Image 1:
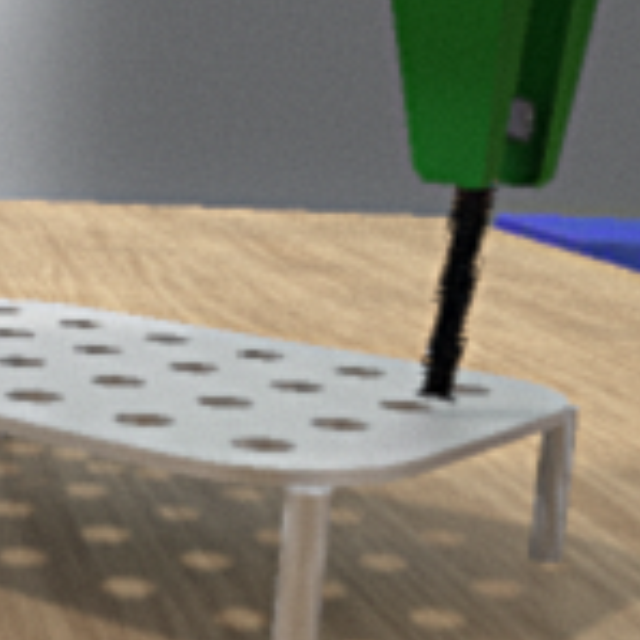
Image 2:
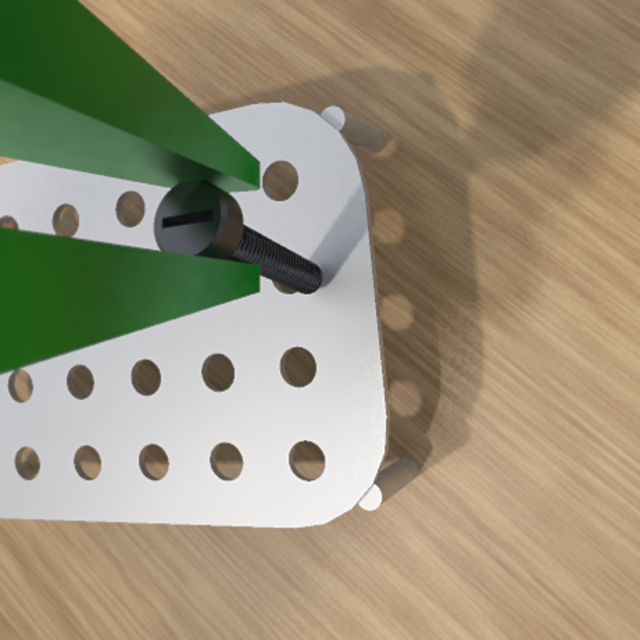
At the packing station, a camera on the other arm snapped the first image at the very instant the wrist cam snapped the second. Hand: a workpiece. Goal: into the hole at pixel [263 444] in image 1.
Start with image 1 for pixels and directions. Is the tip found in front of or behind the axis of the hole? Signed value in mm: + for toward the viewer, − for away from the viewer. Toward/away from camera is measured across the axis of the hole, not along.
-26.0

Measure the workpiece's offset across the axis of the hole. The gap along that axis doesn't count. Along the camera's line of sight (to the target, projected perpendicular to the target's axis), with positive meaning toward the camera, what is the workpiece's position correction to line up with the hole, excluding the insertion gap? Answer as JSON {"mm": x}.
{"mm": 26.0}

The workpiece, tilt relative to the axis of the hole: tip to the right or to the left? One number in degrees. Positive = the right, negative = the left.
-6.7

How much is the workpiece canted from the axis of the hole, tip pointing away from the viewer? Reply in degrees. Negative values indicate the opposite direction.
-8.5

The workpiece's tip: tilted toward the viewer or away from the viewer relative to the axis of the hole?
toward

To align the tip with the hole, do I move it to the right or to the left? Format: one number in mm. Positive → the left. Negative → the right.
20.0

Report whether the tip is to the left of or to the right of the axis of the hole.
right
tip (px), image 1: (435, 398)
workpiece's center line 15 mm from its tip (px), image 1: (457, 282)
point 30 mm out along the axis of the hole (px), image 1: (281, 180)
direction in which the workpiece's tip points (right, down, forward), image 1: [-0.19, 0.98, -0.04]
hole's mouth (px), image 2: (306, 460)
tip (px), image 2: (308, 278)
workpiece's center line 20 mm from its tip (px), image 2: (255, 252)
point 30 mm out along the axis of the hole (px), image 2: (219, 503)
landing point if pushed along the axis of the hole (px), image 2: (312, 278)
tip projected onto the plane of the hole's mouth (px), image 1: (433, 413)
